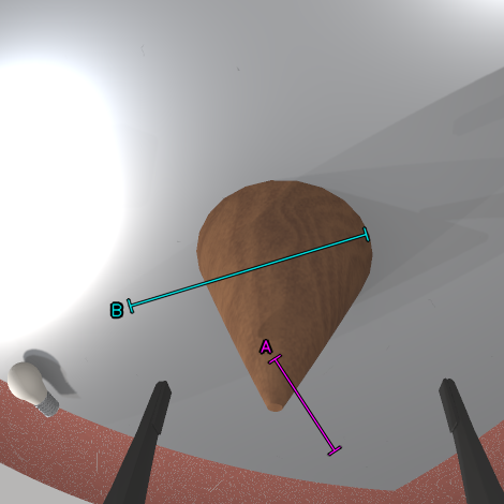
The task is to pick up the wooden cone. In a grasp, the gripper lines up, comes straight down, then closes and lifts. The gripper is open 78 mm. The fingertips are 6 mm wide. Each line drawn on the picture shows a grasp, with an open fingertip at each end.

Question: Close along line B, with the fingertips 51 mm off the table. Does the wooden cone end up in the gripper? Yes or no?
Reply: No
